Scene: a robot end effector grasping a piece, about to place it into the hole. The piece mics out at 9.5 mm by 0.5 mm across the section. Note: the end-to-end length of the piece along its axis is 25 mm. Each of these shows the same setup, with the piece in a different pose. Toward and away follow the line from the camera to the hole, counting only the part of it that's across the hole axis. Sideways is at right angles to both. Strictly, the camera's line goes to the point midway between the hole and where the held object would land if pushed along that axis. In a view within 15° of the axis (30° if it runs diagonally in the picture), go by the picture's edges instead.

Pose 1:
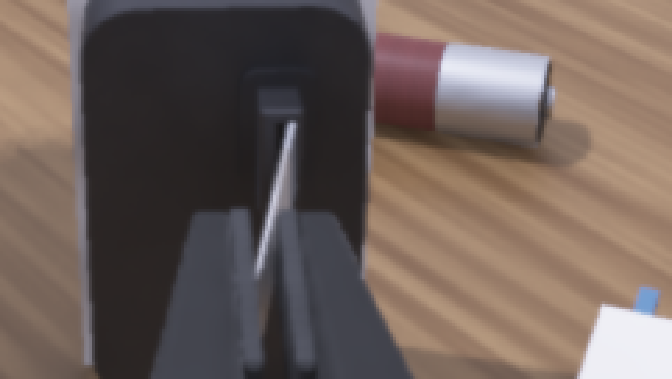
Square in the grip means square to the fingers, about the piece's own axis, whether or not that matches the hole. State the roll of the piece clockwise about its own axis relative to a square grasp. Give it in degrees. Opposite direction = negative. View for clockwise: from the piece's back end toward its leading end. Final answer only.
-4.1
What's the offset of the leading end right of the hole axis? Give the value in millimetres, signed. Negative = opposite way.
1
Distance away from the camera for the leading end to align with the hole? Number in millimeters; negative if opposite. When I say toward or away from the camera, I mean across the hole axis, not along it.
2

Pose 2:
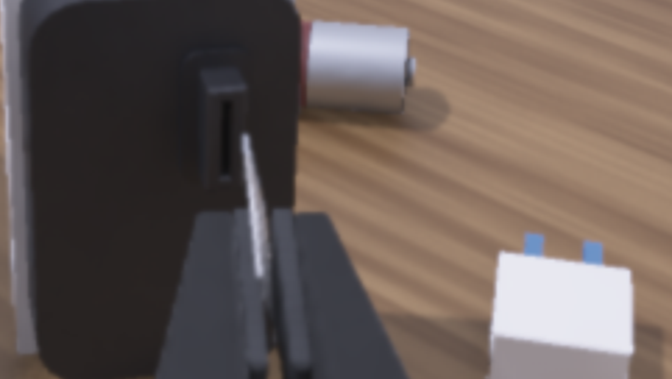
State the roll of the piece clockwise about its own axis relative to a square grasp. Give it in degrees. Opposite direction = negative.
-12.9
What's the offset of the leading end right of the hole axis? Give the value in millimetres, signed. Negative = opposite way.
1
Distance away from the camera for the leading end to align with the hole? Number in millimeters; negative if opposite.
1

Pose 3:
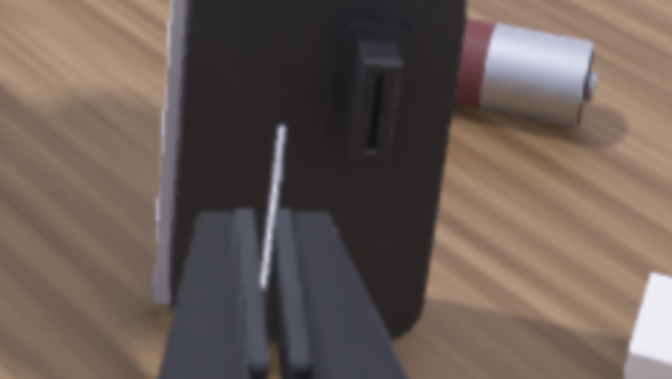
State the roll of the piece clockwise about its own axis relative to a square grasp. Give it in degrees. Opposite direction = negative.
1.3
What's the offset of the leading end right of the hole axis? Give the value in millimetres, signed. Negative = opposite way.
-12
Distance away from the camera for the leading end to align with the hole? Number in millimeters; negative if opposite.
3

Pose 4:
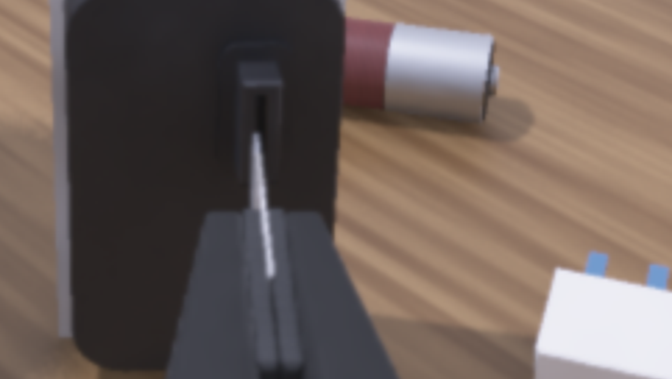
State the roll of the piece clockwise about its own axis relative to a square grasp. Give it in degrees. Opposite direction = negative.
0.0
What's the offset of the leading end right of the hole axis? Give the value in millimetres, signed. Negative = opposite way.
-2
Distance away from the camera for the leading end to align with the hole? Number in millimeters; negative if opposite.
0

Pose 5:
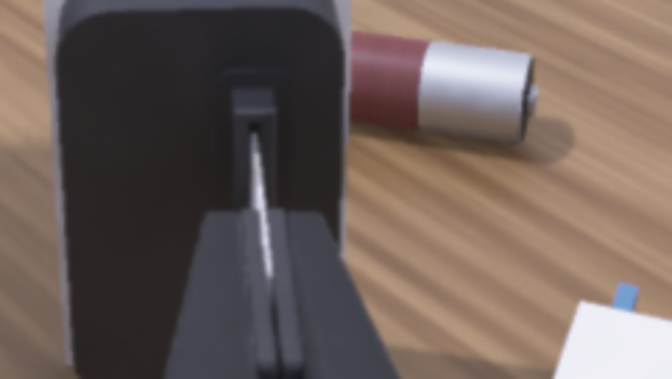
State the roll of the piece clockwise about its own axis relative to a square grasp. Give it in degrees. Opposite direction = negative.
-1.7
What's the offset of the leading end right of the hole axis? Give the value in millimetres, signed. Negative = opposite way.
0
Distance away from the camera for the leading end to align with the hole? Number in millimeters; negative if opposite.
0

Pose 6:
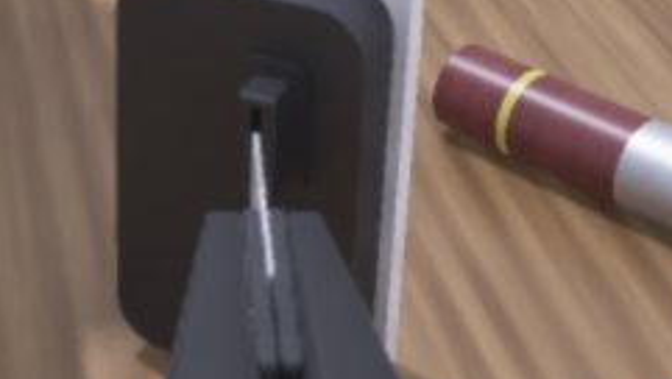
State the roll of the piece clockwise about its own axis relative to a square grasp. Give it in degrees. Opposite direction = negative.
0.0
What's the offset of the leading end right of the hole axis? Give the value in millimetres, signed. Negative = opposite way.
2
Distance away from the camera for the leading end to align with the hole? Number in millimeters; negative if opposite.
4

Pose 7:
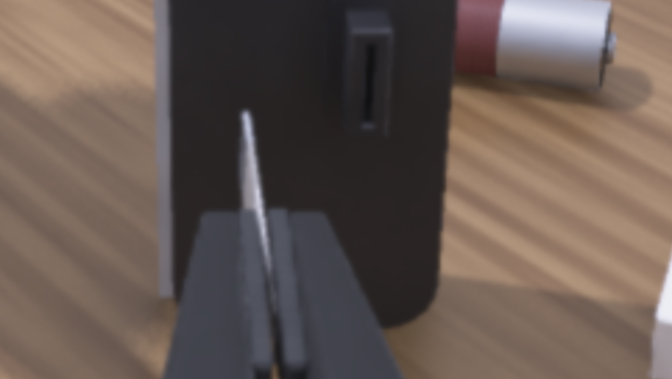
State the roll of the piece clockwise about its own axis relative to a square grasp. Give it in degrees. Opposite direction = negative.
0.7
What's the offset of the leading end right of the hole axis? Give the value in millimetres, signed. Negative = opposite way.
-14
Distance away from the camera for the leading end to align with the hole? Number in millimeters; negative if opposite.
-1

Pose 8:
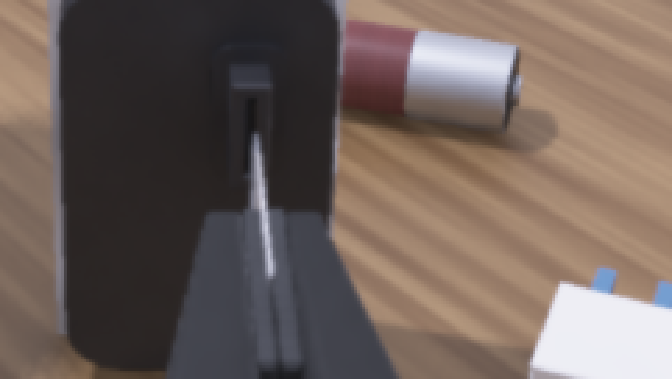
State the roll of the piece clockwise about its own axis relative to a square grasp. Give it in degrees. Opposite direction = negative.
0.0
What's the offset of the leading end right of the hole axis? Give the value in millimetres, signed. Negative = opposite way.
0
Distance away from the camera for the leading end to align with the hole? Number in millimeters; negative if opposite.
0
